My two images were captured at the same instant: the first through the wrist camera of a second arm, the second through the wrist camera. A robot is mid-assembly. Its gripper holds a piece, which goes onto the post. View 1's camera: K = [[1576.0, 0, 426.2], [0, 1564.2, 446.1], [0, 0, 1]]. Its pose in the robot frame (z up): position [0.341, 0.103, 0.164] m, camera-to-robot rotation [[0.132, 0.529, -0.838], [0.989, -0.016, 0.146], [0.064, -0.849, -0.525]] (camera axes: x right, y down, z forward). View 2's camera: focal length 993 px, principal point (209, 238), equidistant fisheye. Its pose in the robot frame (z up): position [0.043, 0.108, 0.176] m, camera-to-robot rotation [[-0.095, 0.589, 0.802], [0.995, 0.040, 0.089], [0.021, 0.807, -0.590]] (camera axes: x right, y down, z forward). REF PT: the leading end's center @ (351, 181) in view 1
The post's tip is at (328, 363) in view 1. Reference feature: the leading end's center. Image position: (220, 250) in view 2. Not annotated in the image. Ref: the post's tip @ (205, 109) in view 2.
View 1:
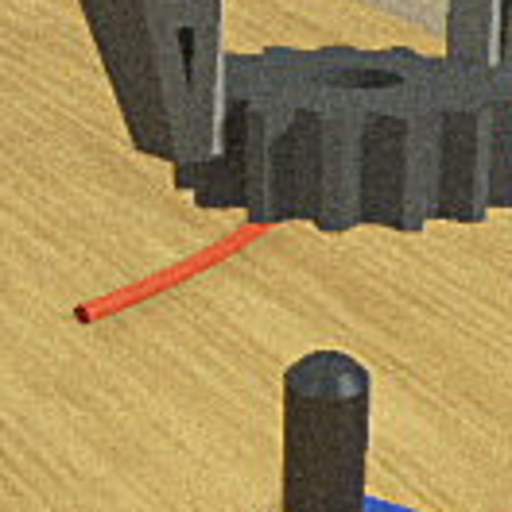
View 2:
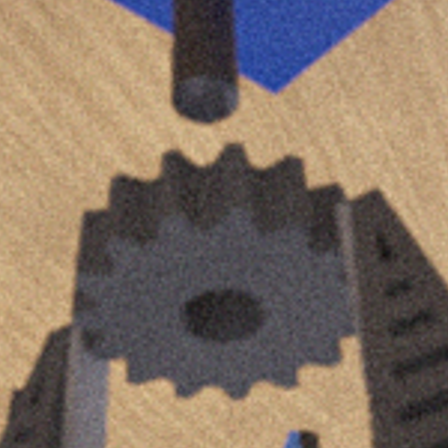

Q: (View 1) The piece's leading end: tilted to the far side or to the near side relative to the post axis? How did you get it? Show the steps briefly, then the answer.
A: If it were straight, the piece would be seen about 68° from end-on
It's seen about 75° from end-on
Its tail end leans 75 - 68 = 7° to the far side, so its leading end points to the near side
Answer: Near side
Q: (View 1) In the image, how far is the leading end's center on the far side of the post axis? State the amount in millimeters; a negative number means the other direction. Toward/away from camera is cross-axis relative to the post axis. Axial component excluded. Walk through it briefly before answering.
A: View 1: leading end at (351, 181), post at (328, 363)
View 2: leading end at (220, 250), post at (205, 109)
Let g be the gap along the axis, d the offset away from view 1's camera, and s the offset to the right in view 1
s ≈ 2.1 mm
In view 1 it looks 22.3 mm out along the axis: 0.88 g + 0.48 d = 22.3
In view 2 it looks 21.0 mm out along the axis: 0.72 g - 0.67 d + 0.15 s = 21.0
Solving: g = 26.6 mm, d = -2.3 mm
Answer: -2.3
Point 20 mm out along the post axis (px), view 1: (333, 224)
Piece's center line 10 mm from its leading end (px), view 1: (353, 100)
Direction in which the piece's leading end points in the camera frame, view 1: [-0.04, 0.91, 0.42]
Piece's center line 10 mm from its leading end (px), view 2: (222, 302)
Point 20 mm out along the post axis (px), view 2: (208, 205)
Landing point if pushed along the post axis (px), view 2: (215, 119)
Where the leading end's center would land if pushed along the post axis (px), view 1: (343, 371)
